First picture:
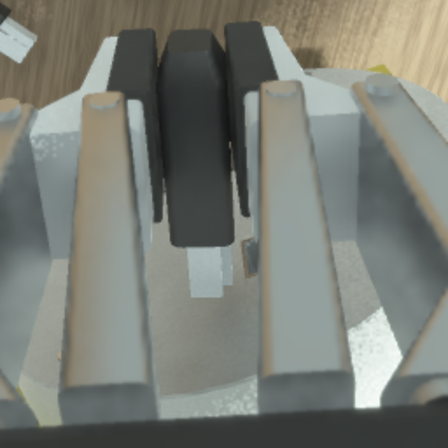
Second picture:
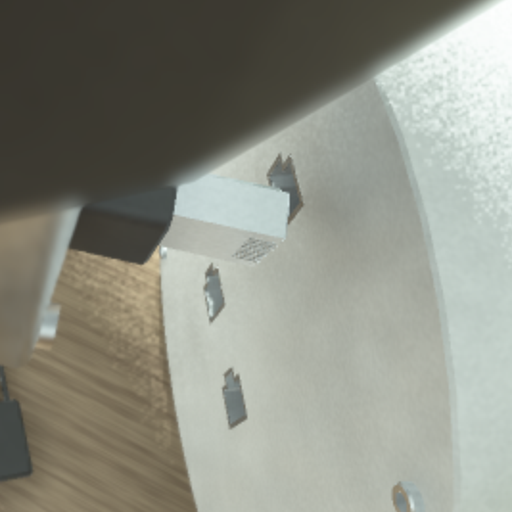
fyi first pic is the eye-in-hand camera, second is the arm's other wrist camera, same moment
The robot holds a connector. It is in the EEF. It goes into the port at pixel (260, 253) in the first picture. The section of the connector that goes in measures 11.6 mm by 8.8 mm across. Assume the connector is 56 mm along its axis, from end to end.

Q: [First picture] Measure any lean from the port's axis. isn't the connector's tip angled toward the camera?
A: no

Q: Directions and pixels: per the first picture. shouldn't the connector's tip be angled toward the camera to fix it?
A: yes

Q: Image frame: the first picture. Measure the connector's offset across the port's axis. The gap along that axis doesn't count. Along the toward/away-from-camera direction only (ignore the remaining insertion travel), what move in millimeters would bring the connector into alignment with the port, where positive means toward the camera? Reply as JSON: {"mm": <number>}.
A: {"mm": -11}

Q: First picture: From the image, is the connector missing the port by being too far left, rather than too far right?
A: Yes

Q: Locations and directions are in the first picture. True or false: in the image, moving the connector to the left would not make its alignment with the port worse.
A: False

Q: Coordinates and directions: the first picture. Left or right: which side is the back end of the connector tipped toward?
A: Right
